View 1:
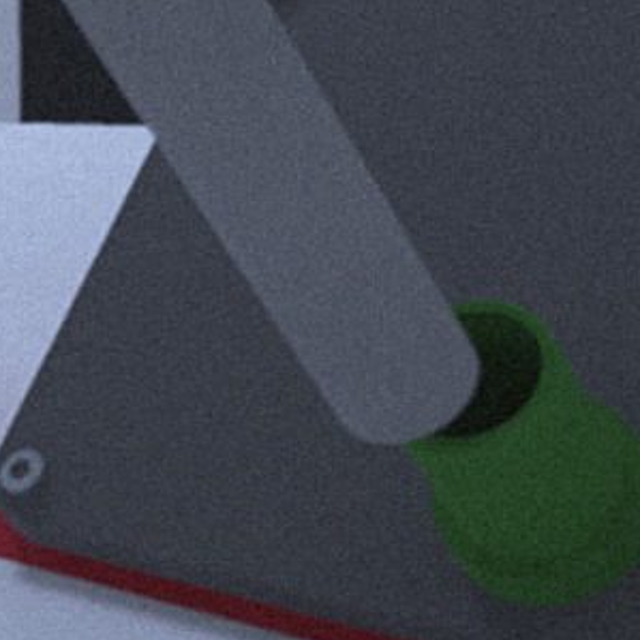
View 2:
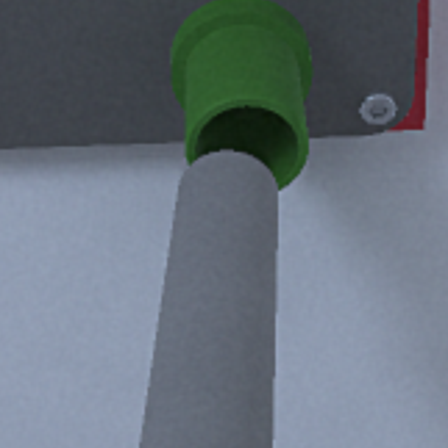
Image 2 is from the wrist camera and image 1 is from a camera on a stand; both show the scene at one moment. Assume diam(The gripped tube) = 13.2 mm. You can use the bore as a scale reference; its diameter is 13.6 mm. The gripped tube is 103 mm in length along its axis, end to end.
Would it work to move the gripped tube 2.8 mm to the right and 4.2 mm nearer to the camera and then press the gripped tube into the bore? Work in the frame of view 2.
Not yet. Swing the gripped tube's rear end 3.7 degrees to the right and 4.8 degrees further from the camera, pivoting on its tip. Then make that move, and slide it straight in.
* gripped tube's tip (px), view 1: [405, 383]
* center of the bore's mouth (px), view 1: [466, 373]
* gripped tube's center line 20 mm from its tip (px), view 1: [316, 241]
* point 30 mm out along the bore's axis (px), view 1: [345, 181]
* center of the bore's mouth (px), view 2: [246, 149]
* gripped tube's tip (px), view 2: [228, 195]
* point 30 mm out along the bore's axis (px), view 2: [257, 292]
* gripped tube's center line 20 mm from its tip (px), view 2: [220, 280]
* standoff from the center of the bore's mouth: 4.2 mm
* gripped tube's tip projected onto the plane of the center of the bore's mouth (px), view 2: [227, 177]
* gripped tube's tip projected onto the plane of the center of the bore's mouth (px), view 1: [422, 408]
